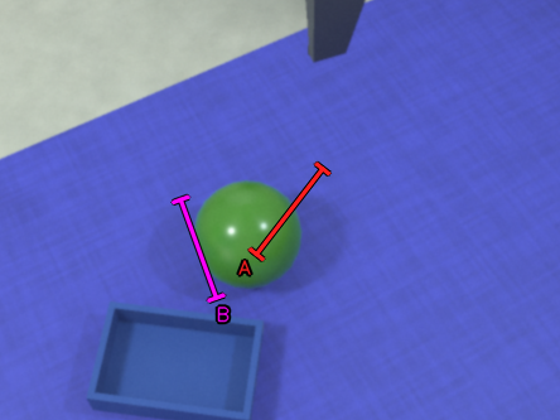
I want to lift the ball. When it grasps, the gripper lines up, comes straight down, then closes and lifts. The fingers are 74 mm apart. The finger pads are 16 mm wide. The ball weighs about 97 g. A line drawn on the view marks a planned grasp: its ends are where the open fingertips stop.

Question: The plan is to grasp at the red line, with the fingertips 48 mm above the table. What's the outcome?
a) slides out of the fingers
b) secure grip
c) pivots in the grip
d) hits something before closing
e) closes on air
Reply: d
